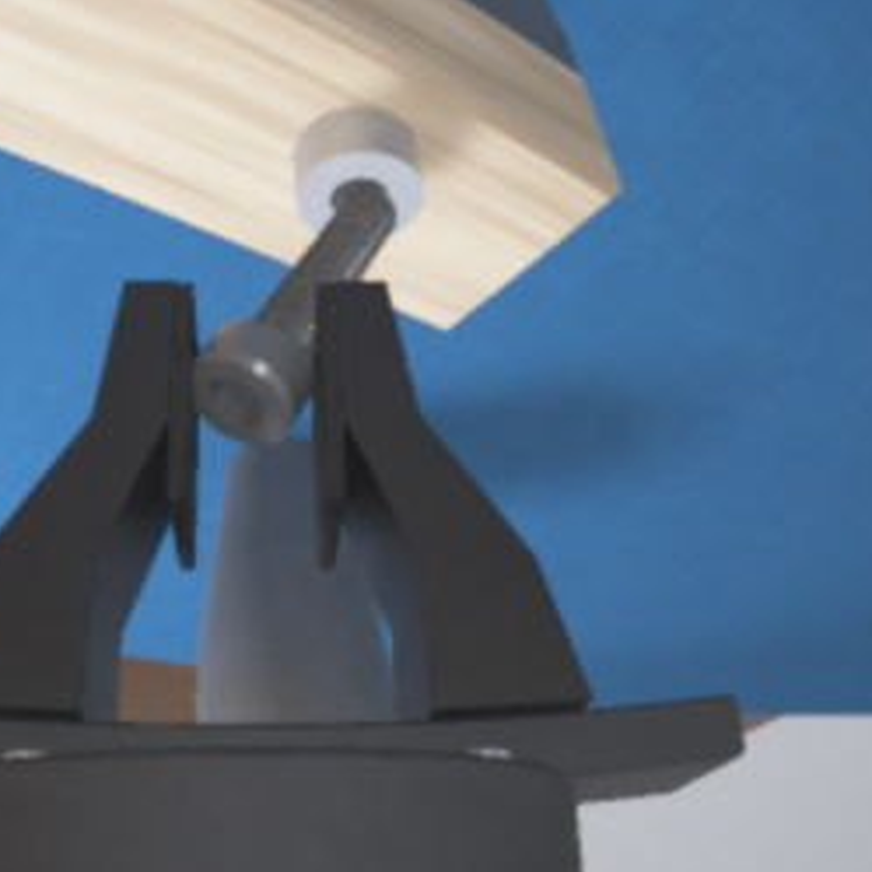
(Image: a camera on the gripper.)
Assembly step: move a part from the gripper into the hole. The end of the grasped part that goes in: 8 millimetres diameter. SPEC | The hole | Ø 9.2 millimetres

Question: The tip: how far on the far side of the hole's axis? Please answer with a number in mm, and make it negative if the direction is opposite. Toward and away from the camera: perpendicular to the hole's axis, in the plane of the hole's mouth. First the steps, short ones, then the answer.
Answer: Tip at (371, 211), hole at (360, 199)
Gap along the axis ≈ 9.7 mm
Pushed straight in, it lands at (365, 163)
Its miss has a component of 35.9 px toward the camera
Scale that way ≈ 4.87 px/mm
Offset = 35.9 / 4.87 = 7.4 mm
So: -7.4
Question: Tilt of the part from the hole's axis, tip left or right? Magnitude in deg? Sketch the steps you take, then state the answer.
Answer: Tip at (371, 211)
30 mm back along its center line: (285, 333)
If it were straight, that would be at (390, 397)
The difference has a component of 96.4 px left
At about 8.7 px/mm, that's 96.4 / 8.7 = 11.1 mm
Its tail end leans asin(11.1 / 30) = 22° that way, so its tip points right
So: right, 22°
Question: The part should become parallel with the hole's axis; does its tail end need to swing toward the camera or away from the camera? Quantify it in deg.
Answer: away, 20°
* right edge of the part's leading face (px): (397, 213)
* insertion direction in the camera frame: [0.00, -0.82, 0.58]
